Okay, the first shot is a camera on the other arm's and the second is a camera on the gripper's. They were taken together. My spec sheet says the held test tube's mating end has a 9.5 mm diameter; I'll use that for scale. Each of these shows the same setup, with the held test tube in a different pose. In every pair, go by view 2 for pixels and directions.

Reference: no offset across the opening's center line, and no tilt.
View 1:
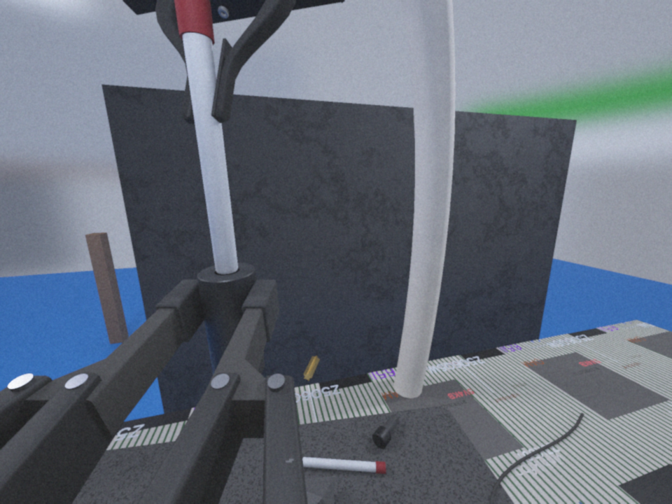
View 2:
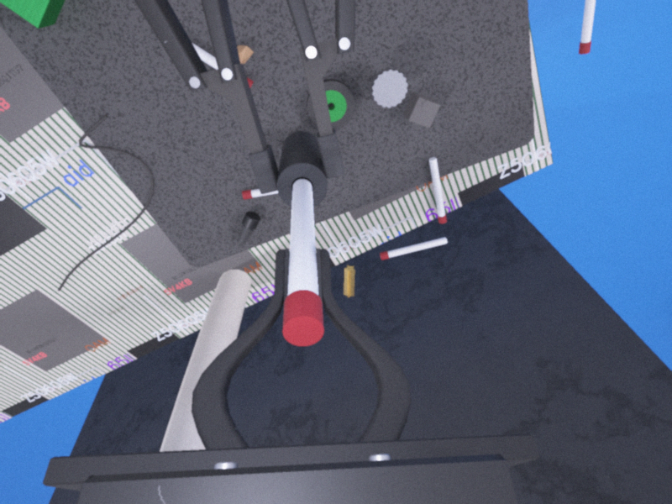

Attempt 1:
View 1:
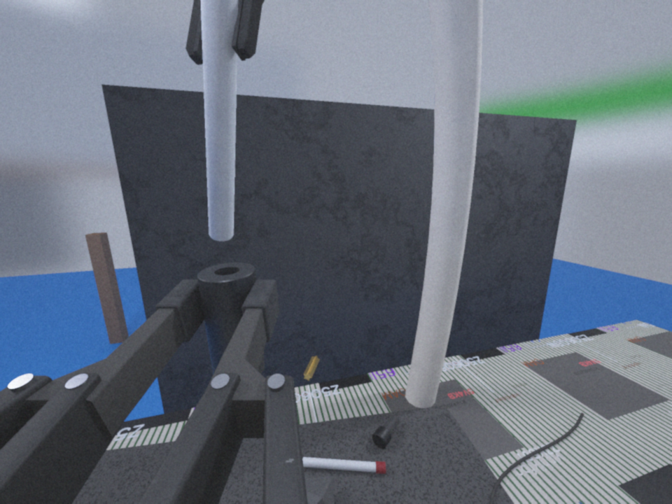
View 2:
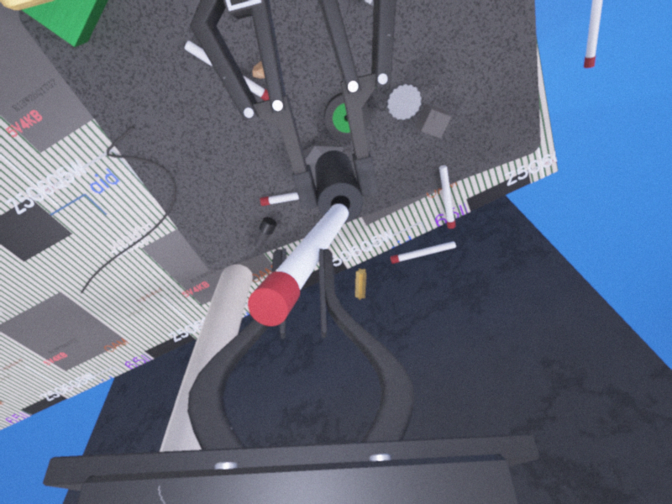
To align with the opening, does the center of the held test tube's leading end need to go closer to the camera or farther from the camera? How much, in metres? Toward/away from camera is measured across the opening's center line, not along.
0.0041 m farther
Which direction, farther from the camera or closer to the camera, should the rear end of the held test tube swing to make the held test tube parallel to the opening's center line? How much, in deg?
15° farther
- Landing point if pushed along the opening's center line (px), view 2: x=336, y=198
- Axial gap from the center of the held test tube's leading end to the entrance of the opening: 0.0176 m

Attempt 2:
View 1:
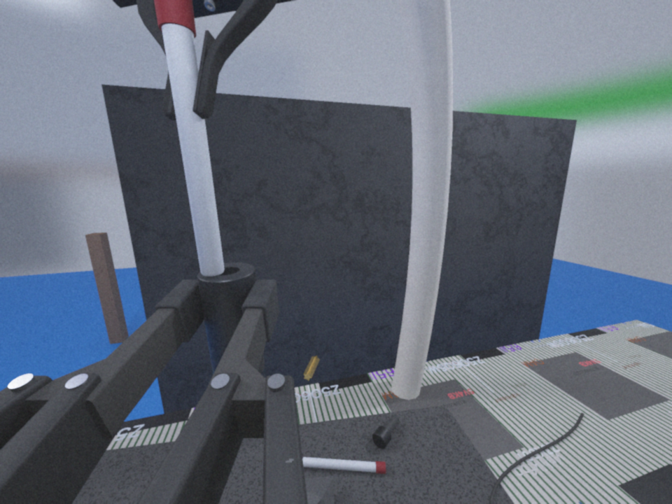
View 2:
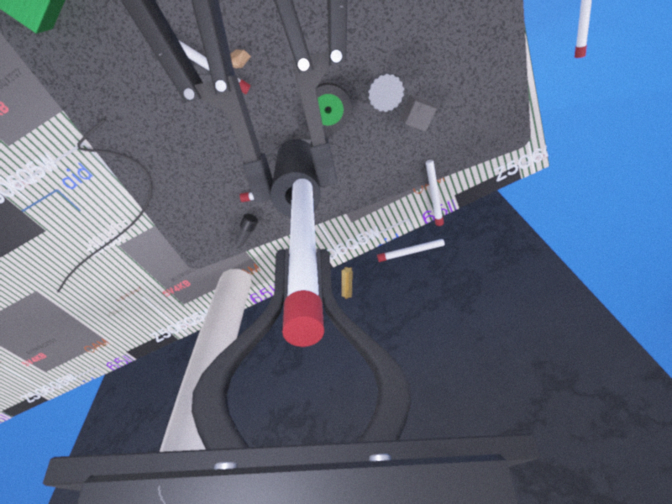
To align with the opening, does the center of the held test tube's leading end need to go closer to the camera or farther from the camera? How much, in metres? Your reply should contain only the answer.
0.0053 m farther
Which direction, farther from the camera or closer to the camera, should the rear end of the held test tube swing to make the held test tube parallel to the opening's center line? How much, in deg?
0°
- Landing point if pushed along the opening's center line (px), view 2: x=302, y=186
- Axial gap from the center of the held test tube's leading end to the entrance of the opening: 0.0008 m

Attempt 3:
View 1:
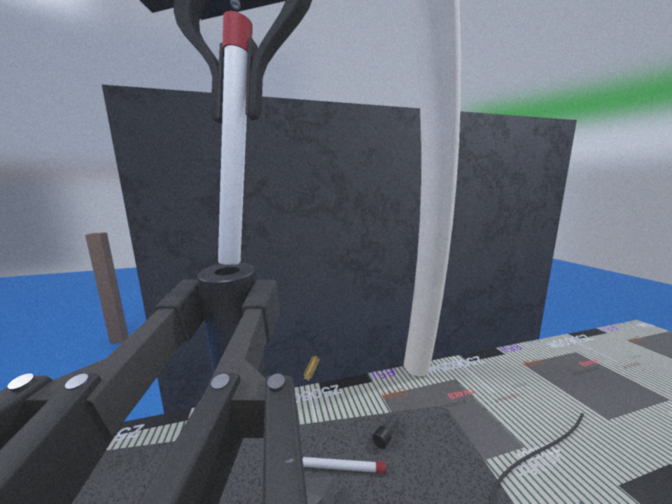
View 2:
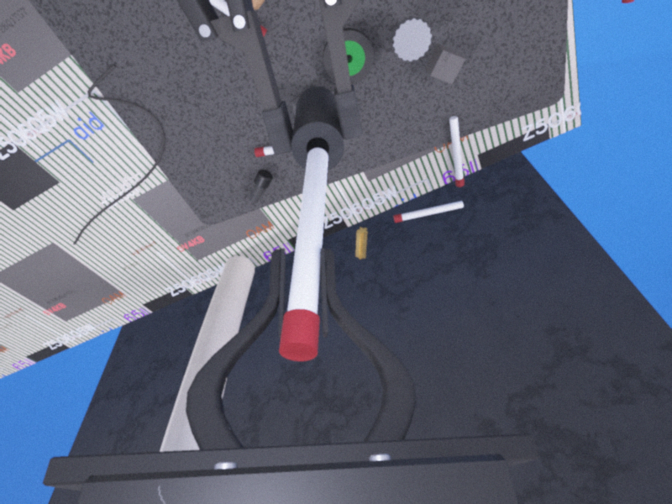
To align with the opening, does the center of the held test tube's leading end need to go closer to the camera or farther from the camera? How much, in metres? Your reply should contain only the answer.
0.0023 m closer
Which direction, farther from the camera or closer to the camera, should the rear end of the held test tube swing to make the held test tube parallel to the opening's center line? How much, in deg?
9° closer
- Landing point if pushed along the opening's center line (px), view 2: x=318, y=152
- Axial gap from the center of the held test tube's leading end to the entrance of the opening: 0.0032 m

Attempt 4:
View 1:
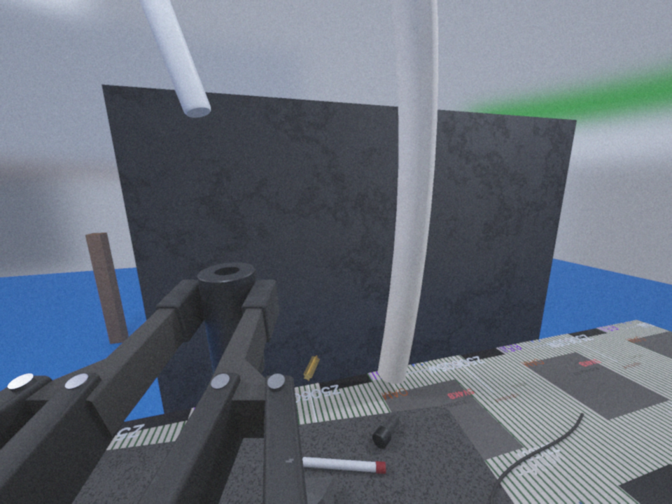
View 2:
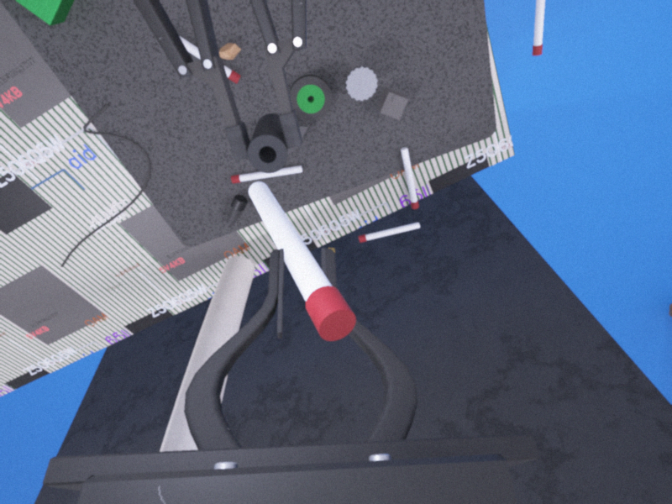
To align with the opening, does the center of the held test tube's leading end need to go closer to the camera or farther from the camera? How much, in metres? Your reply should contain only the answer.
0.0041 m farther
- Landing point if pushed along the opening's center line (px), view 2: x=267, y=148
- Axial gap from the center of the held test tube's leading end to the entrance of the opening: 0.0651 m

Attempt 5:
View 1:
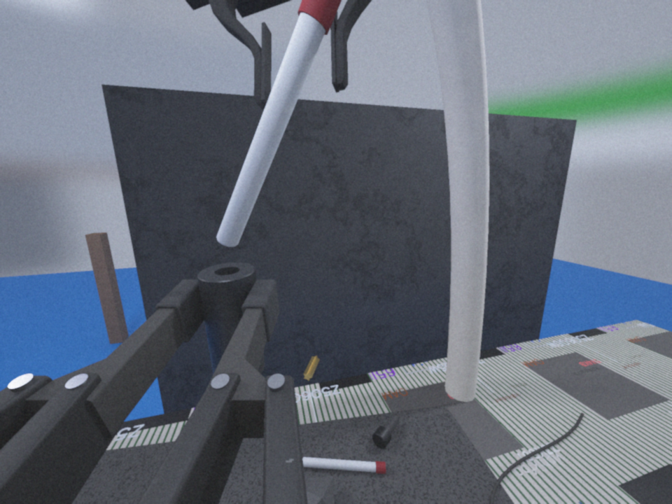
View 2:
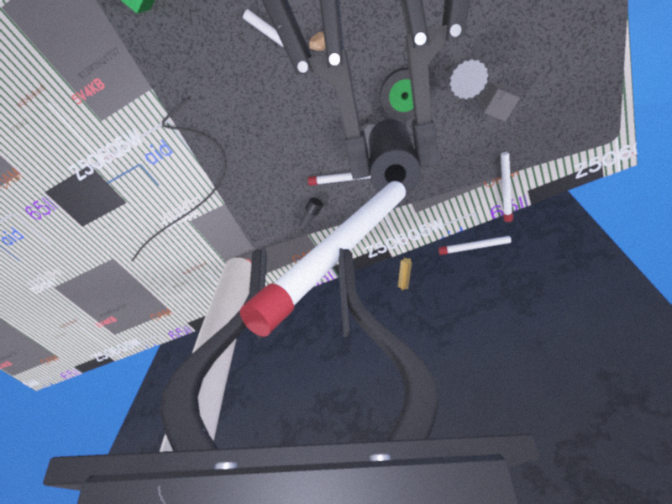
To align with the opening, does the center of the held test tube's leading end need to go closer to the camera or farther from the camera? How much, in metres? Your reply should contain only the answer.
0.0023 m closer
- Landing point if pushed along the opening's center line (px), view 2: x=394, y=178
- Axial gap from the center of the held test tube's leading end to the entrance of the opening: 0.0134 m
